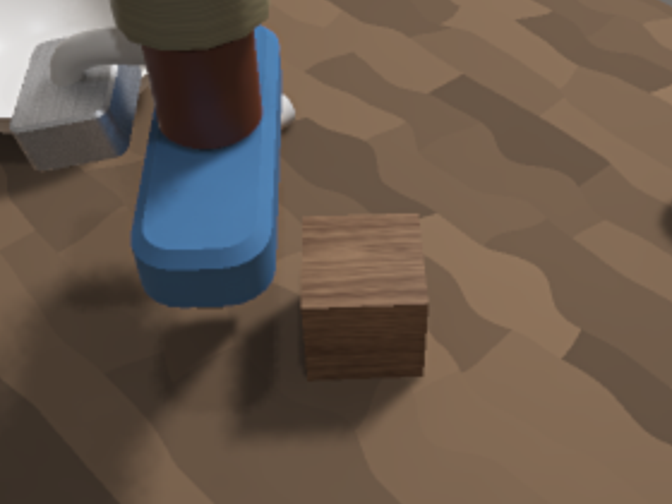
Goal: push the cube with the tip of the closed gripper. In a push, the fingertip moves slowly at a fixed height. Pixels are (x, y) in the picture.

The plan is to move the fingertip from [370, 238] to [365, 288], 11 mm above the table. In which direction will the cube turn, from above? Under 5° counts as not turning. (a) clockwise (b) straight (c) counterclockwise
b
